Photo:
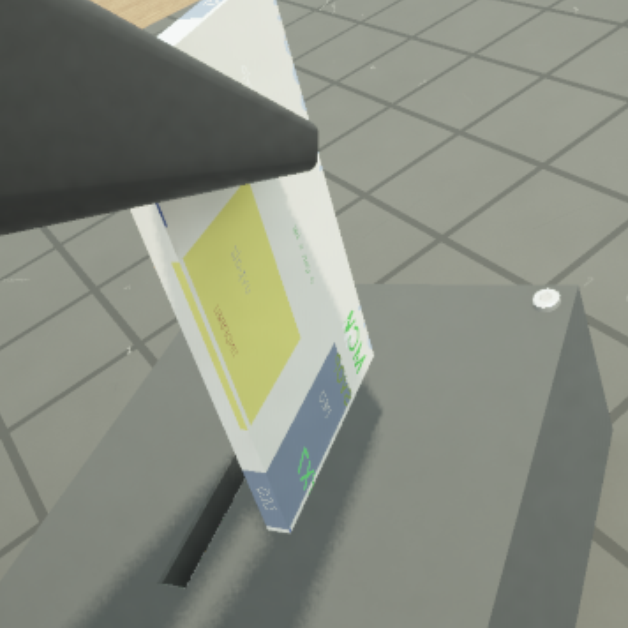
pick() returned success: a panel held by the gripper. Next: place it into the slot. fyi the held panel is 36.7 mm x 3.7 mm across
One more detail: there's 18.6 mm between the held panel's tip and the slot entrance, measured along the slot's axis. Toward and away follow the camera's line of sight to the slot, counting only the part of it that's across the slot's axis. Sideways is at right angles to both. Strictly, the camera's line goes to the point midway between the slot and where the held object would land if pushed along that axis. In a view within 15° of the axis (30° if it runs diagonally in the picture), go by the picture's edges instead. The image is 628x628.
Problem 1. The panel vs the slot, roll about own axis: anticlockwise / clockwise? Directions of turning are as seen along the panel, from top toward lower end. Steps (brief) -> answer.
Across its lower end, its midline runs from (315, 433) to (336, 436)
Matched to the slot, that would run from (316, 433) to (336, 436)
So it's rolled about 2° anticlockwise
So: anticlockwise
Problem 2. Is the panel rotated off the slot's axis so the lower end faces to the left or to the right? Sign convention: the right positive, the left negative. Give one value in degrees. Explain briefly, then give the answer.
Lower end at (326, 435)
50 mm back along its center line: (238, 175)
If it were straight, that would be at (198, 185)
The difference has a component of 37.5 px to the right
At about 7.76 px/mm, that's 37.5 / 7.76 = 4.8 mm
Its top leans asin(4.8 / 50) = 6° that way, so its lower end points to the left
So: -6
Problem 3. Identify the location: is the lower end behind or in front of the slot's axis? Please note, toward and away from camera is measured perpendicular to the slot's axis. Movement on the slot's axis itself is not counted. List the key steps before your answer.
Lower end at (326, 435), slot at (225, 489)
Gap along the axis ≈ 18.6 mm
Pushed straight in, it lands at (361, 505)
Its miss has a component of 88.1 px toward the viewer
Scale that way ≈ 4.09 px/mm
Offset = 88.1 / 4.09 = 21.5 mm
So: in front
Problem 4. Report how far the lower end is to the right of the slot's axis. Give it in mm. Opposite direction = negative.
19.0
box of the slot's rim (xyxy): [160, 409, 279, 585]
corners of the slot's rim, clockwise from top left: (259, 409), (279, 411), (184, 585), (160, 581)
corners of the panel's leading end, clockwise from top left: (354, 354), (374, 356), (290, 534), (268, 530)
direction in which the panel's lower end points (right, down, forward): [0.17, 0.82, 0.55]
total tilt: 6°
